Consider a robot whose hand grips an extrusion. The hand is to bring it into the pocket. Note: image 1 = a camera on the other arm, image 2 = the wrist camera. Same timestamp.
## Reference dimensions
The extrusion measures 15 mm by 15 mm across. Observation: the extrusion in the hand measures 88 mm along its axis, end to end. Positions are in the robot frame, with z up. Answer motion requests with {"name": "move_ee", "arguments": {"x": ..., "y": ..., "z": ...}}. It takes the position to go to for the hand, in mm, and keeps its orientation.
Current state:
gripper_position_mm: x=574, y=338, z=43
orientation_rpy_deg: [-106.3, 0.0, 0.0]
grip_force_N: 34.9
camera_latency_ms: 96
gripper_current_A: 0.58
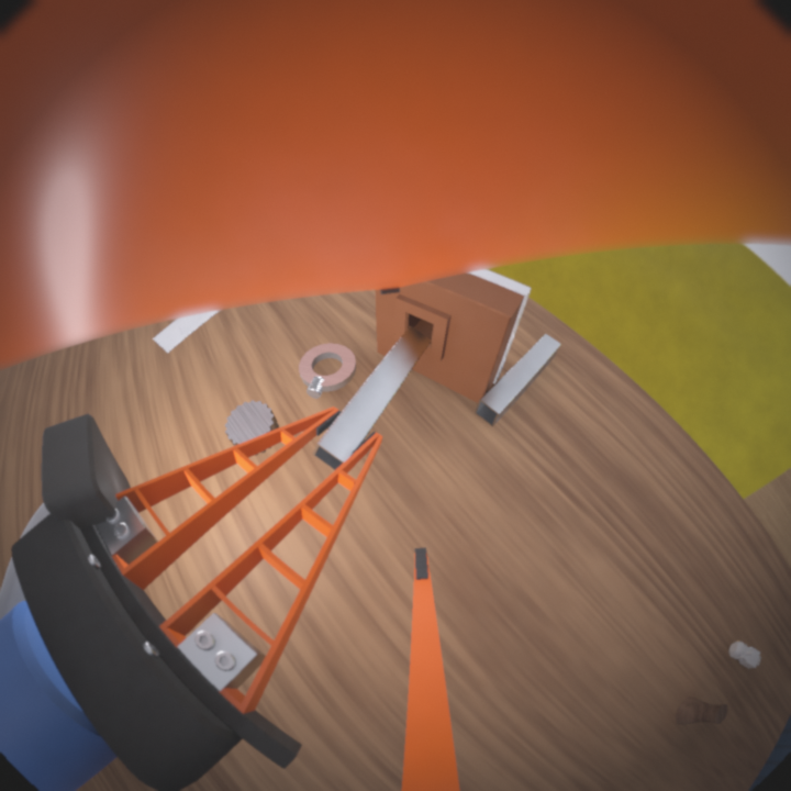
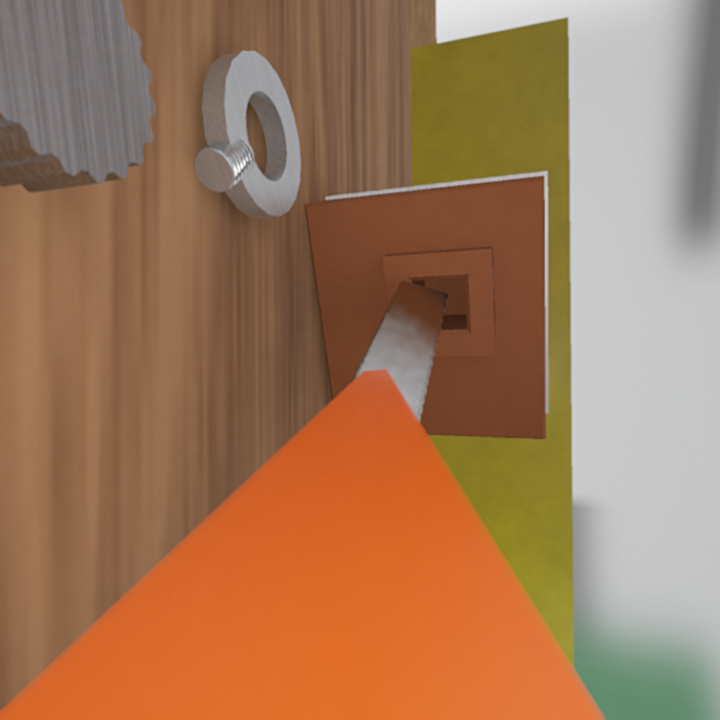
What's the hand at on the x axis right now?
574

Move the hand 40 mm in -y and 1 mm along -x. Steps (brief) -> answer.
Now at x=574, y=338, z=43
Move by x=-1, y=-40, z=0
x: 574 - 1 = 573
y: 338 - 40 = 298
z: 43 + 0 = 43
Final answer: {"name": "move_ee", "arguments": {"x": 573, "y": 298, "z": 43}}
